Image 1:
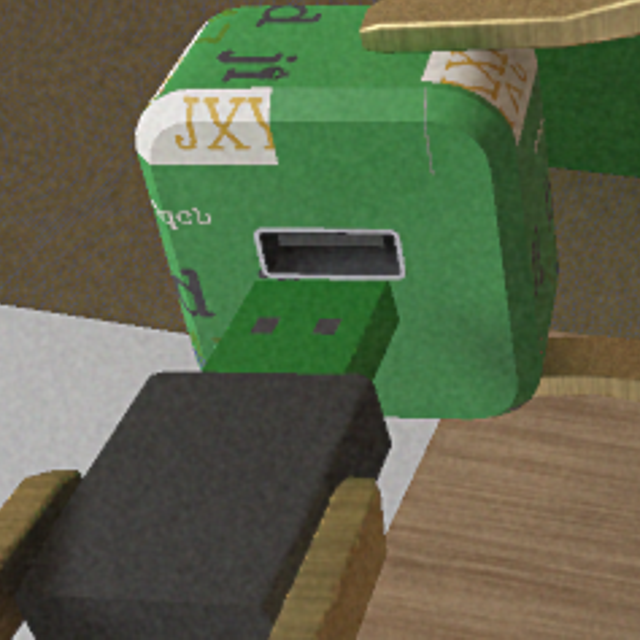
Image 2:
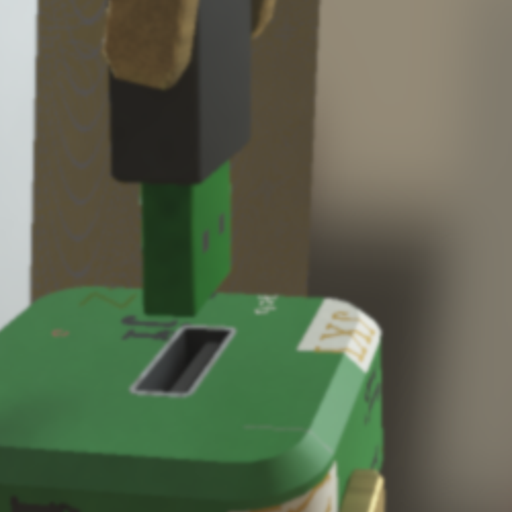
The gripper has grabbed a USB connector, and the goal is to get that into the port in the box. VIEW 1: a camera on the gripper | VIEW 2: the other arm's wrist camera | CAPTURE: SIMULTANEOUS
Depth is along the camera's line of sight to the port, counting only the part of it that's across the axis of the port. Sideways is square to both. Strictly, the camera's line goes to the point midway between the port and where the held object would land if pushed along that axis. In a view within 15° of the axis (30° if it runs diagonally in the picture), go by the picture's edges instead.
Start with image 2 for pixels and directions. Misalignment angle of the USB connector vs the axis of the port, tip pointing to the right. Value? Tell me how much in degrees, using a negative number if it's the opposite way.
-2.8

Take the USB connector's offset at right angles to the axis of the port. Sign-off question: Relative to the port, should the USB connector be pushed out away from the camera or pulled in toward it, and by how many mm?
Out away from the camera, 3 mm

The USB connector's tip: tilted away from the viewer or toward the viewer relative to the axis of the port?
Toward

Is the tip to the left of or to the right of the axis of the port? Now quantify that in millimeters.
Right, 1 mm

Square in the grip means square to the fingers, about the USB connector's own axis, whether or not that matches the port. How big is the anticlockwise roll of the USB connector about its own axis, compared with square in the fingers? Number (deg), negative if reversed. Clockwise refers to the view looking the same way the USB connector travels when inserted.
4.8

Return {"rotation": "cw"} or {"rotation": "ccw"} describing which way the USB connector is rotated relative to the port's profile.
{"rotation": "ccw"}

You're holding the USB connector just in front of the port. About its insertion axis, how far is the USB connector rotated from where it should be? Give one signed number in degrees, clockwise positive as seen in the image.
-4.8°
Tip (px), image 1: (328, 299)
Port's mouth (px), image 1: (330, 253)
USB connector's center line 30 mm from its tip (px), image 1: (163, 614)
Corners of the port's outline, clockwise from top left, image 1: (257, 231), (394, 232), (401, 275), (267, 274)
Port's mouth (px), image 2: (185, 358)
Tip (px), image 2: (189, 293)
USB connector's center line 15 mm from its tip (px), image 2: (187, 126)
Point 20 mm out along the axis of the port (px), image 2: (172, 152)
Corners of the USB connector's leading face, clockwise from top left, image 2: (183, 270), (231, 272), (195, 318), (141, 316)
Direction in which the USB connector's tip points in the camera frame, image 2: [-0.03, 0.99, 0.16]
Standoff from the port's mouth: 8 mm
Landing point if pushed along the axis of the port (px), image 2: (194, 371)
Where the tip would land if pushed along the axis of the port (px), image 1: (351, 239)
